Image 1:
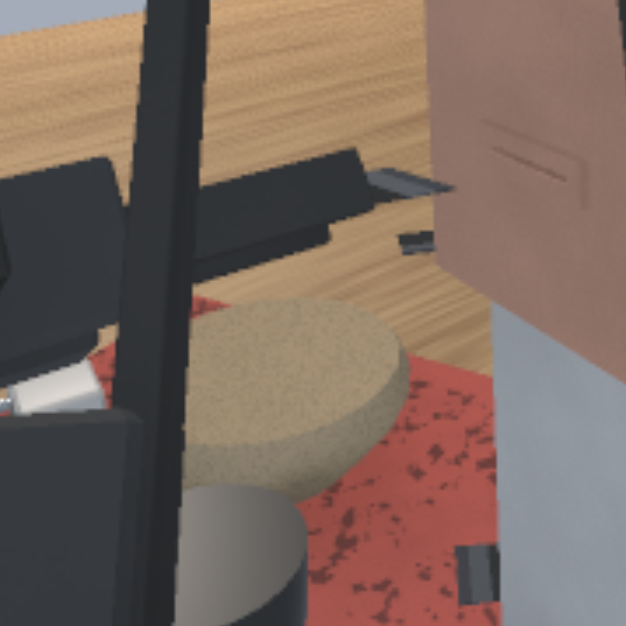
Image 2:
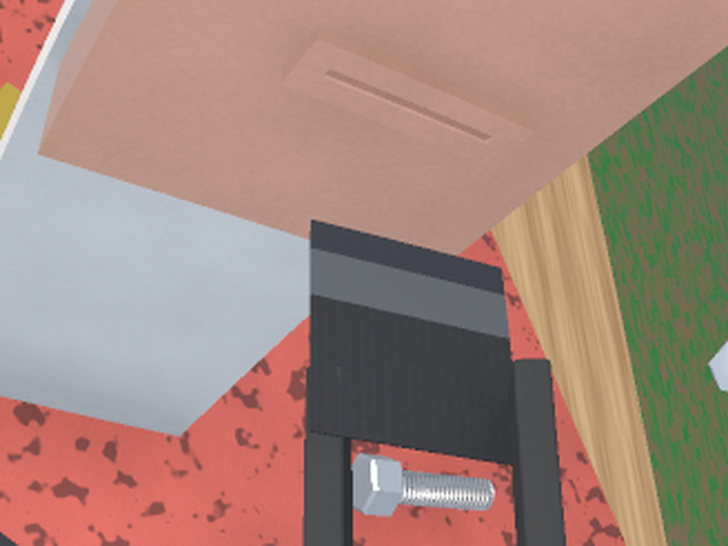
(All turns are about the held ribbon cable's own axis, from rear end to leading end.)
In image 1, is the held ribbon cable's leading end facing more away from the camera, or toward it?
Away
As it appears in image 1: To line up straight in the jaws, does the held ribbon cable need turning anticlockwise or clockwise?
Anticlockwise
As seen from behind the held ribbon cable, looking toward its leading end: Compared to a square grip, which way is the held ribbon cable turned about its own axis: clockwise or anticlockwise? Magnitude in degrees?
Clockwise, 27.0°
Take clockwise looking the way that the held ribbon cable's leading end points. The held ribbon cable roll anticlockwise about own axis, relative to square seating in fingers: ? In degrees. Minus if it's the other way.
-27.0
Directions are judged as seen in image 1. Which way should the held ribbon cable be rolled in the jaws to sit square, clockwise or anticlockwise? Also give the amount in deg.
Anticlockwise, 27.0°
